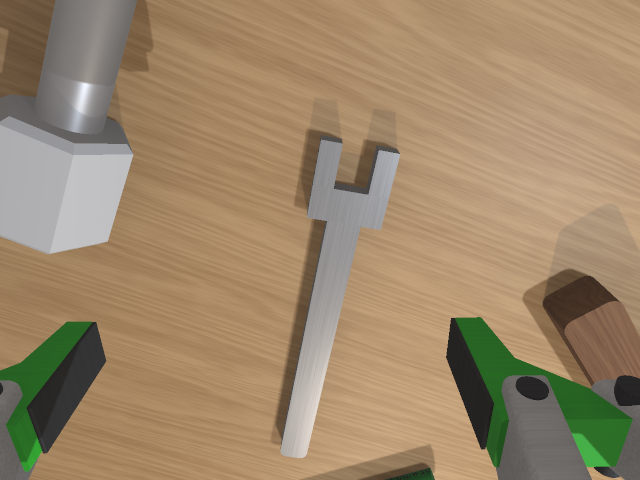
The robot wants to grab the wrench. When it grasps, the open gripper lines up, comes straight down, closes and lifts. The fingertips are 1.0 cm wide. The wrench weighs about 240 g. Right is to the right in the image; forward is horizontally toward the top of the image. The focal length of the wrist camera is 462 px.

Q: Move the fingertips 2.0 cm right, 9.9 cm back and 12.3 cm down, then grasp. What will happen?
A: It's held firmly, and lifts cleanly.

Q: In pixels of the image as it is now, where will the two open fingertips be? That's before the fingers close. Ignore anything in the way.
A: [275, 350] and [406, 349]

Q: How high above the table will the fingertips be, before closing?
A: 0.5 cm

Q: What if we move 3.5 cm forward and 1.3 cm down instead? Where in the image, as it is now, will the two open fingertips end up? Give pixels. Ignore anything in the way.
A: [95, 152] and [452, 148]

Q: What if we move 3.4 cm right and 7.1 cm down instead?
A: [290, 213] and [496, 211]
